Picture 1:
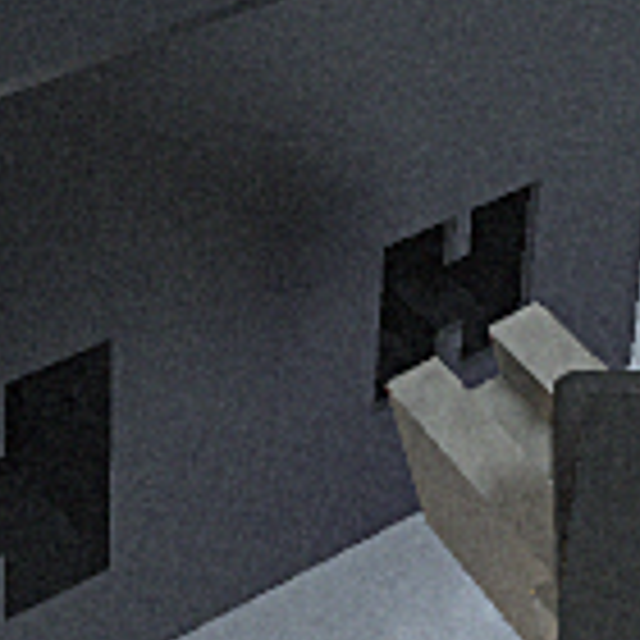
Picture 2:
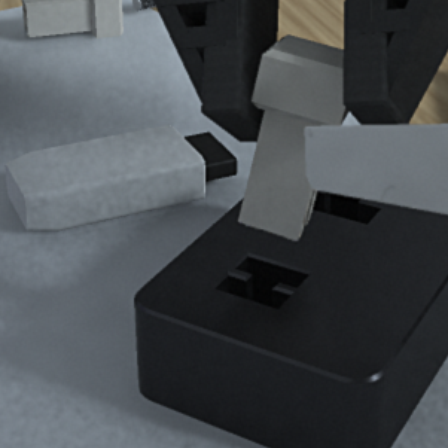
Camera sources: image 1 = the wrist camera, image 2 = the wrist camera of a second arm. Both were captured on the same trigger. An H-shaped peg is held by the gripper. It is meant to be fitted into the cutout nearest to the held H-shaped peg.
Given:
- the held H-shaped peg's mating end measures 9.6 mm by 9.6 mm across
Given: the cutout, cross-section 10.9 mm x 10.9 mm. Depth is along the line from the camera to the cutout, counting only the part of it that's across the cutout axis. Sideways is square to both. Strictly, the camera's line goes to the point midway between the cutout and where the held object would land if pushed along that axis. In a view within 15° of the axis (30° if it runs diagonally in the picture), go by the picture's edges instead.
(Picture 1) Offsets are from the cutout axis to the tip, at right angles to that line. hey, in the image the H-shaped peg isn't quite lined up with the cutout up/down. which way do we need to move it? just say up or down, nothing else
up
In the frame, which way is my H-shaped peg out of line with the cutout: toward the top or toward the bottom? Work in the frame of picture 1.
bottom
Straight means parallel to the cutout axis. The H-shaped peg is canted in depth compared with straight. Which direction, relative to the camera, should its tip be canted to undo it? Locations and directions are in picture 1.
Toward the camera
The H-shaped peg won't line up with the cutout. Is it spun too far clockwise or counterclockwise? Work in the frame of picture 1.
It's spun 14° too far counterclockwise.
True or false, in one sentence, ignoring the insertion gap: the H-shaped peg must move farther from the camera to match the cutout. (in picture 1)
True, it must move farther from the camera.
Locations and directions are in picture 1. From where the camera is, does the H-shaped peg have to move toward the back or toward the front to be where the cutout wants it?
back
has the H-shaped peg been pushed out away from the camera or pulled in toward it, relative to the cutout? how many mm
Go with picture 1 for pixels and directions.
pulled in toward the camera, 2.7 mm
